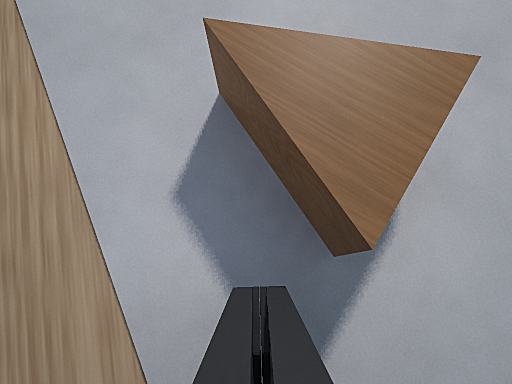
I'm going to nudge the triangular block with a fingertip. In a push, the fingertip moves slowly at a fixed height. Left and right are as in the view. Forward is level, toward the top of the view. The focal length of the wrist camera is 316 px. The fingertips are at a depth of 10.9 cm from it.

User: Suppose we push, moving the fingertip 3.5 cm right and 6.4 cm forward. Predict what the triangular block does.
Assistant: It slides, and turns counterclockwise by about 45° (seen from above).
